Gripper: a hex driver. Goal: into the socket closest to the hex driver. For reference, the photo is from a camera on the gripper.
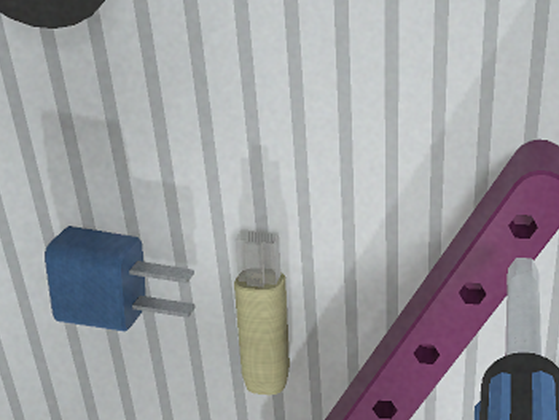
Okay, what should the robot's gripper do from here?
It's lined up and straight, so push it straight in.
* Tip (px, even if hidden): (523,269)
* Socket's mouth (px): (523,226)
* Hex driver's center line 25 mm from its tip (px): (523,320)
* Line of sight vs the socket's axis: 25°
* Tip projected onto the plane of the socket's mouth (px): (523,226)
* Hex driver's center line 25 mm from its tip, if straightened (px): (523,319)
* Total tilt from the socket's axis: 0°
